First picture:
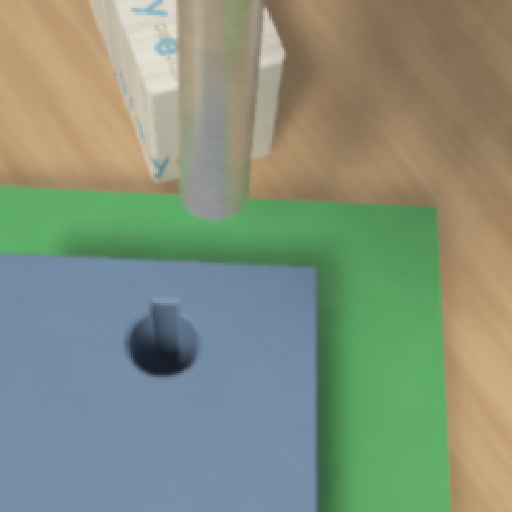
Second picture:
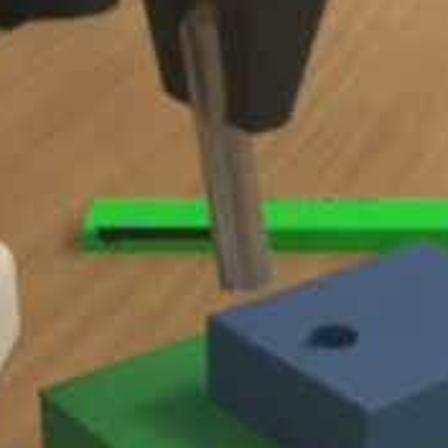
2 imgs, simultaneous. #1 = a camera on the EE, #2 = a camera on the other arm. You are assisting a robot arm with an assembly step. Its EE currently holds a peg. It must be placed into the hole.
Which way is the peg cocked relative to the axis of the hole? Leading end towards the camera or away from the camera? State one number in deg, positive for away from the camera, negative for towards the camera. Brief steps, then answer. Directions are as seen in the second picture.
If it were straight, the peg would be seen about 65° from end-on
It's seen about 60° from end-on
Its top leans 65 - 60 = 5° towards the camera, so its leading end points away from the camera
So: 5
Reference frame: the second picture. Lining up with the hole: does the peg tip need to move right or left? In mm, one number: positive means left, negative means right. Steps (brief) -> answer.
Leading end at (248, 278), hole at (330, 335)
Gap along the axis ≈ 11.9 mm
Pushed straight in, it lands at (249, 345)
Its miss has a component of 81.4 px left
Scale that way ≈ 6.16 px/mm
Offset = 81.4 / 6.16 = 13.2 mm
So: -13.2
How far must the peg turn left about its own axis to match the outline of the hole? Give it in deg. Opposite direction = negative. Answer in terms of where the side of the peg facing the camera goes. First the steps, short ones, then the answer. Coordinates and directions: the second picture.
Across its leading end, its midline runs from (227, 290) to (269, 267)
Matched to the hole, that would run from (226, 290) to (270, 267)
So it's rolled about 2° right
So: 2
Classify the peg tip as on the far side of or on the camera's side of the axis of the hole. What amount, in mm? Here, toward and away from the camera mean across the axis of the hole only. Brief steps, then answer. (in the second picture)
The second picture: leading end at (248, 278), hole at (330, 335)
The first picture: leading end at (214, 193), hole at (163, 342)
Let g be the gap along the axis, d the offset away from the second picture's camera, and s the offset to the right in the second picture
s ≈ -13.2 mm
In the second picture it looks 8.6 mm out along the axis: 0.89 g + 0.46 d + 0.02 s = 8.6
In the first picture it looks 15.7 mm out along the axis: 0.44 g - 0.66 d - 0.61 s = 15.7
Solving: g = 11.9 mm, d = -3.7 mm
So: Camera's side, 3.7 mm
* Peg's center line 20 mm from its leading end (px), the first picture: (220, 22)
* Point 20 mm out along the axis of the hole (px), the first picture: (154, 250)
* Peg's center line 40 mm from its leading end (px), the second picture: (214, 42)
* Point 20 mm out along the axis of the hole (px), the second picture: (332, 222)
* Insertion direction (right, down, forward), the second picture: [0.01, 0.93, 0.36]
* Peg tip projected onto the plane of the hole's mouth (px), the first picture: (212, 253)
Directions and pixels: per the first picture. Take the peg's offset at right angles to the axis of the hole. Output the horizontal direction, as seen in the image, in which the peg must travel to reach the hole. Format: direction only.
left
